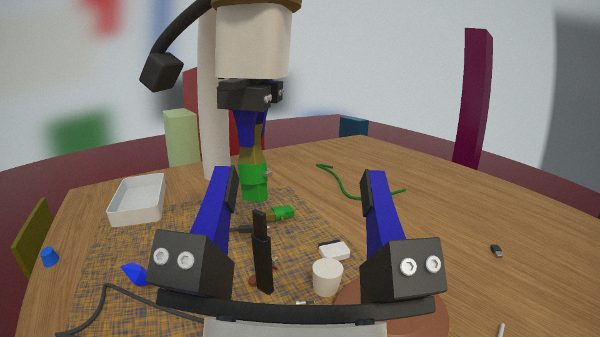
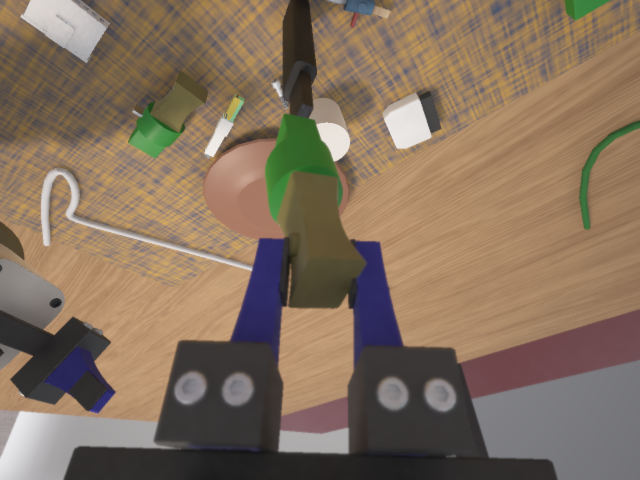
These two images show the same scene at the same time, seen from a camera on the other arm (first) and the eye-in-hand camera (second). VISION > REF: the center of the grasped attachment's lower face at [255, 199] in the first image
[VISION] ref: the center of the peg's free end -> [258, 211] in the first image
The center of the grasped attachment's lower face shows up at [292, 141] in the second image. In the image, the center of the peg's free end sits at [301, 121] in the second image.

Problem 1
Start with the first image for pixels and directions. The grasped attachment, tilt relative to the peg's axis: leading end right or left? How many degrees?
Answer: 2 deg right

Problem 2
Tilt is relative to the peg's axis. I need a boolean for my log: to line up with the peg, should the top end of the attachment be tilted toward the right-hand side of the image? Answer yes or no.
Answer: yes

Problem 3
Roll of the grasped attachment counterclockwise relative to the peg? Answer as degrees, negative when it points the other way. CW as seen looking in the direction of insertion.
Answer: 6

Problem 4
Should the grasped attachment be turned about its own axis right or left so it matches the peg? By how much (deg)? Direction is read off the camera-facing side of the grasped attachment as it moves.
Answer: 6 deg left

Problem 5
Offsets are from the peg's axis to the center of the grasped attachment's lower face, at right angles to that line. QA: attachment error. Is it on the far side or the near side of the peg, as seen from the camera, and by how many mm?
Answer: Near side, 3.0 mm

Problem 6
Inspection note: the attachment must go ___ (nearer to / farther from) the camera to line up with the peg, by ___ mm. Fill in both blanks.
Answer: Farther from, 3.0 mm

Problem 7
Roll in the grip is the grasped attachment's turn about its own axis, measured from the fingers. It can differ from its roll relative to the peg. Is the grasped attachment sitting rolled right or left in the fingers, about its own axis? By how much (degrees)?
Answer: 17 deg left

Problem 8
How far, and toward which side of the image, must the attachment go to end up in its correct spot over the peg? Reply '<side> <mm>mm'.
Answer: right 2.7mm

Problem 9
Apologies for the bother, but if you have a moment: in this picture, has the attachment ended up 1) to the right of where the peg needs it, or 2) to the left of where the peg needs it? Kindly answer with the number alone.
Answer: 2

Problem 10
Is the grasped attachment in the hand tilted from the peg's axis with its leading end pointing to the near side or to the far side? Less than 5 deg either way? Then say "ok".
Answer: near side
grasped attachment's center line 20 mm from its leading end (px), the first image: [253, 177]
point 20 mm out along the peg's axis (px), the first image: [257, 192]
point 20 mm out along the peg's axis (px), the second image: [303, 153]
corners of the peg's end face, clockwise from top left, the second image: [302, 106], [312, 110], [300, 135], [290, 132]
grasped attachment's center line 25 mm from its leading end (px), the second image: [302, 183]
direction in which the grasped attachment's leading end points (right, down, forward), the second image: [-0.18, -0.73, 0.66]
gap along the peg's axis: 14.4 mm
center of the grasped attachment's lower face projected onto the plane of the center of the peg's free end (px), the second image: [291, 118]
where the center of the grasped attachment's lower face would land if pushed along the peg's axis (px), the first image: [256, 213]
